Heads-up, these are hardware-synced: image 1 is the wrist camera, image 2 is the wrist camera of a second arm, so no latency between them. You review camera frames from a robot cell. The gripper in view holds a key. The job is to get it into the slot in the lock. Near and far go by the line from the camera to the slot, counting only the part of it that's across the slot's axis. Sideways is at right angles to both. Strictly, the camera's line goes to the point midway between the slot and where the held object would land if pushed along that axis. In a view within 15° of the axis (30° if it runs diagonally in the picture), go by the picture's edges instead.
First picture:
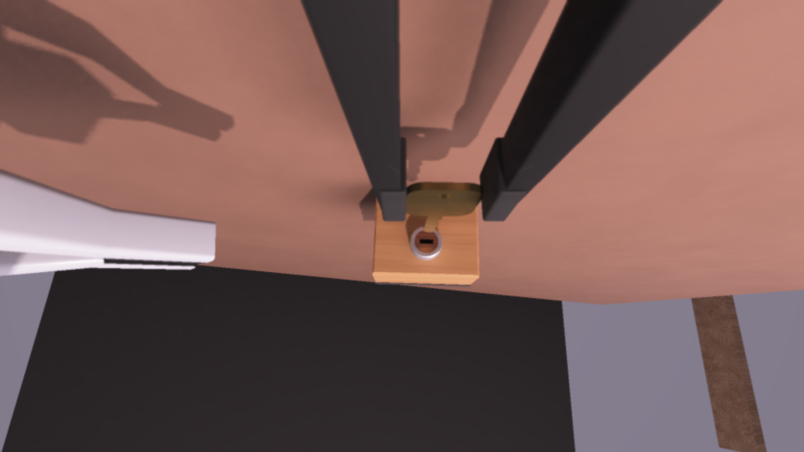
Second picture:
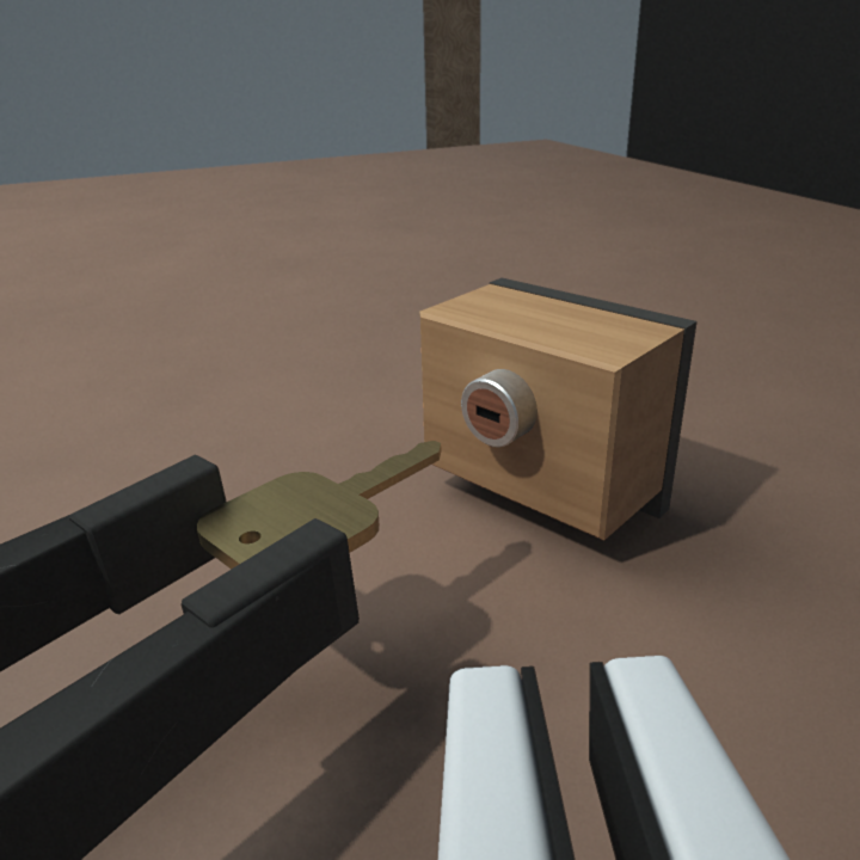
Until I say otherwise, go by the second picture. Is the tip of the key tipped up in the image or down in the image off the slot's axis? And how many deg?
Down, 1°
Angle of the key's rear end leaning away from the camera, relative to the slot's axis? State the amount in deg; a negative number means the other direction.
3
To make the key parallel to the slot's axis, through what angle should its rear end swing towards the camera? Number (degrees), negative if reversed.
3
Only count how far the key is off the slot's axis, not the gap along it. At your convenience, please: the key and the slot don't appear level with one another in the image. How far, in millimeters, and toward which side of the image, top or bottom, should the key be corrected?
Toward the top, 0.7 mm
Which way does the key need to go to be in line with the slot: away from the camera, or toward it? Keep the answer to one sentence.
It needs to go toward the camera.
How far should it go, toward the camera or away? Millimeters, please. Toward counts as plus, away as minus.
+0.9 mm
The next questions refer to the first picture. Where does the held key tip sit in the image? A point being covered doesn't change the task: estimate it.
(429,230)
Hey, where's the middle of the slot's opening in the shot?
(426,241)
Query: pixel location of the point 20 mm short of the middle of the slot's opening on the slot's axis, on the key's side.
(429,230)
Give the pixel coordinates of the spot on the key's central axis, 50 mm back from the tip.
(445,190)
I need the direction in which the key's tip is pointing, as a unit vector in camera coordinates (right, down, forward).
[-0.05, 0.29, 0.95]
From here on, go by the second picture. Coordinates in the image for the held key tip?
(437,445)
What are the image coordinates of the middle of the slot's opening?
(487,414)
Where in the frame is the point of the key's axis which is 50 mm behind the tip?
(242,549)
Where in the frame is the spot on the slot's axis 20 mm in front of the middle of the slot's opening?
(430,446)
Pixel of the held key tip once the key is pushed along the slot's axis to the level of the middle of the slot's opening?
(486,417)
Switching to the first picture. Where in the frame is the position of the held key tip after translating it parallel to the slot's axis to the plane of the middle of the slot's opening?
(427,239)
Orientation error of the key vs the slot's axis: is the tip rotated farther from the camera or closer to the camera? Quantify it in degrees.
Closer, 1°
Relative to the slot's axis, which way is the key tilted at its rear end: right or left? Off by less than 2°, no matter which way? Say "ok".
Right
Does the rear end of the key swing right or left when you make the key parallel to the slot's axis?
Left
